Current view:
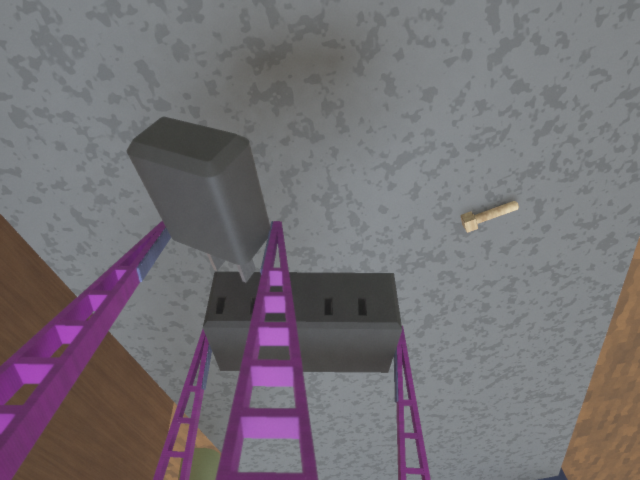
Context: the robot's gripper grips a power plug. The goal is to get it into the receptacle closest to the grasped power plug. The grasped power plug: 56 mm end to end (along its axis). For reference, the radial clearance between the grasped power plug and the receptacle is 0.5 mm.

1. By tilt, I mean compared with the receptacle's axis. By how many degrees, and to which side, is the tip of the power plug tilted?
5° to the right
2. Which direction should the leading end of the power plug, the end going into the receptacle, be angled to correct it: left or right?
left
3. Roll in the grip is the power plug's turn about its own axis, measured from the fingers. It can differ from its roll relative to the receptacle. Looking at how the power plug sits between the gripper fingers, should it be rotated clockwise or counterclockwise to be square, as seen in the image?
Counterclockwise
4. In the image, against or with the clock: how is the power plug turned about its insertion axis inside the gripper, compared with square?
with the clock
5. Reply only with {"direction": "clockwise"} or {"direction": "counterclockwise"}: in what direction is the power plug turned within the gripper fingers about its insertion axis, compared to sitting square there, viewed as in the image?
{"direction": "clockwise"}
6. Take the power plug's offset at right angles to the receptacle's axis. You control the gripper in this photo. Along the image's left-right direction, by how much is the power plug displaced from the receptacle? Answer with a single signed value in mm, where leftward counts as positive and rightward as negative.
-2.3 mm
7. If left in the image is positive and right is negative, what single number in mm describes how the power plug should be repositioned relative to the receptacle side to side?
+2.3 mm
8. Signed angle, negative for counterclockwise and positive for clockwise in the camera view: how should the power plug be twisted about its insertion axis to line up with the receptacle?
-27°
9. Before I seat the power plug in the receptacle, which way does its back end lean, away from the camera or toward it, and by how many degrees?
Away from the camera, by 2 degrees.
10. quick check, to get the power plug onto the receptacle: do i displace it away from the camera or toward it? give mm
toward the camera, 4.8 mm
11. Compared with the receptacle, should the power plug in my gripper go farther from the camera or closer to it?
It should go closer to the camera.
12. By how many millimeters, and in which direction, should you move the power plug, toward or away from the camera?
4.8 mm toward the camera
